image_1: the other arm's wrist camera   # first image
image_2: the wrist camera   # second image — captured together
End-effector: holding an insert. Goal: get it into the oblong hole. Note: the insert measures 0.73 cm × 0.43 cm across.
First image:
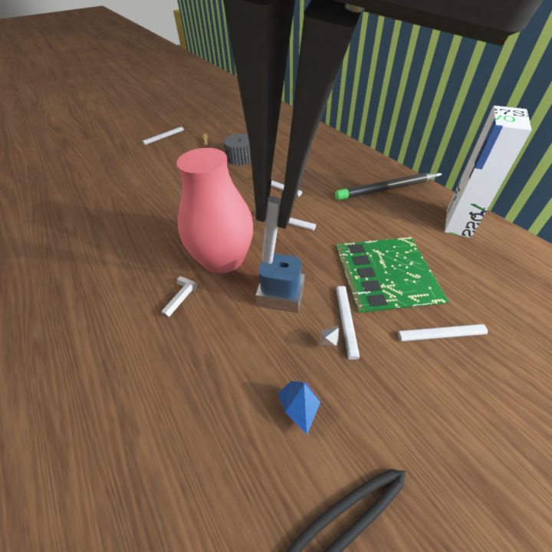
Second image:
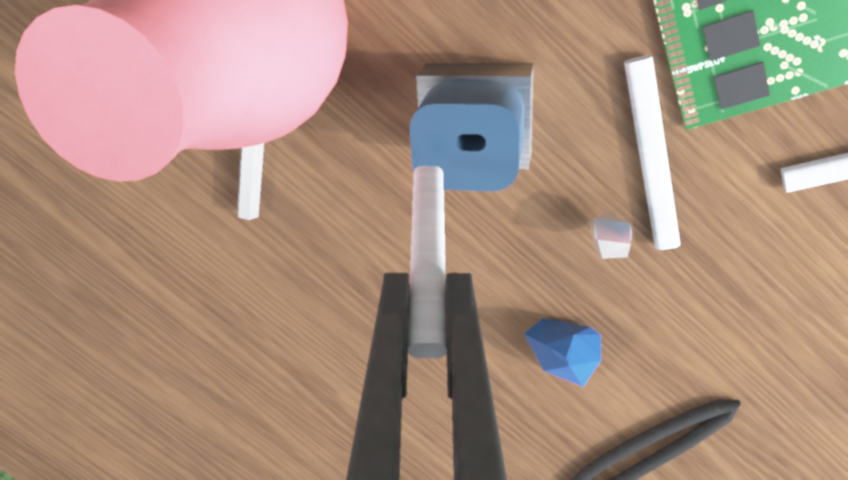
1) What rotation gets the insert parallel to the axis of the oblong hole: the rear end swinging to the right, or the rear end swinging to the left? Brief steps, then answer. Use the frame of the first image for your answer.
Tip at [267, 260]
50 mm back along its center line: [273, 211]
If it were straight, that would be at [262, 197]
The difference has a component of 10.1 px to the right
At about 1.83 px/mm, that's 10.1 / 1.83 = 5.5 mm
Its rear end leans asin(5.5 / 50) = 6° that way, so its tip points to the left
Answer: left
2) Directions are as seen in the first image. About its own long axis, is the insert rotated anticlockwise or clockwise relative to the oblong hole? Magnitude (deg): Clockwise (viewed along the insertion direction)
4° clockwise
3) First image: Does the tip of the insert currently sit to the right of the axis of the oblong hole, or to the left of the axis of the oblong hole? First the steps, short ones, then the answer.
Tip at [267, 260], oblong hole at [283, 264]
Gap along the axis ≈ 8.0 mm
Pushed straight in, it lands at [267, 268]
Its miss has a component of 15.8 px to the left
Scale that way ≈ 1.44 px/mm
Offset = 15.8 / 1.44 = 11.0 mm
Answer: left
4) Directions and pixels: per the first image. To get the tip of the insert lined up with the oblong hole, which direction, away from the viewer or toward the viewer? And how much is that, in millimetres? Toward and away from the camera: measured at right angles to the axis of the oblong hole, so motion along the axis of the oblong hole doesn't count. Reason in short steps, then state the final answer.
The first image: tip at [267, 260], oblong hole at [283, 264]
The second image: tip at [428, 173], oblong hole at [471, 142]
Let g be the gap along the axis, d the offset away from the first image's camera, and s the offset to the right in the first image
s ≈ -10.9 mm
In the first image it looks 3.4 mm out along the axis: 0.69 g + 0.72 d + 0.03 s = 3.4
In the second image it looks 10.8 mm out along the axis: 0.38 g - 0.76 d - 0.52 s = 10.8
Solving: g = 8.2 mm, d = -2.7 mm
Answer: 2.7 mm away
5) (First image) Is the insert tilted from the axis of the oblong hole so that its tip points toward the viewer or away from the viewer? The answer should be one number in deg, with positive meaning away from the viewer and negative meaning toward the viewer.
13
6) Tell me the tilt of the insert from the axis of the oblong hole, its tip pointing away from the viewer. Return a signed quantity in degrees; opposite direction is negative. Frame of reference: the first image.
13
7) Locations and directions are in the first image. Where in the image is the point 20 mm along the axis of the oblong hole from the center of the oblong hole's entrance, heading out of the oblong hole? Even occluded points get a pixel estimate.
[283, 243]
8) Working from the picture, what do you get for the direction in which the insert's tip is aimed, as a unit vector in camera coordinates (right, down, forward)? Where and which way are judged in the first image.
[-0.09, 0.48, 0.87]
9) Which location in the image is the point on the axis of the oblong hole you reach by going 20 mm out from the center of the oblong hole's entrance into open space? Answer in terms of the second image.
[460, 173]
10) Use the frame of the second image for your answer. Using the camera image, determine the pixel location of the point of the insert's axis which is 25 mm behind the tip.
[427, 236]
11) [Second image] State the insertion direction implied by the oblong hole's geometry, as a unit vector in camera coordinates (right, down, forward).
[0.19, -0.47, 0.86]
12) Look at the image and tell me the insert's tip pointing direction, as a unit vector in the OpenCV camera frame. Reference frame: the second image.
[0.01, -0.63, 0.77]
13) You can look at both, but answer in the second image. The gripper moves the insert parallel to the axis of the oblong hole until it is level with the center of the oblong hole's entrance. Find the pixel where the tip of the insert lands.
[433, 161]
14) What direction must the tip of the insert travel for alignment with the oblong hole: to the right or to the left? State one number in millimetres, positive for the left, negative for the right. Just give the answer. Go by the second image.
-7.1
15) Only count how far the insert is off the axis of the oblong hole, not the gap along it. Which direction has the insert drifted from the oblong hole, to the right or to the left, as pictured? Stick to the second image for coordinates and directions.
It has drifted to the left.
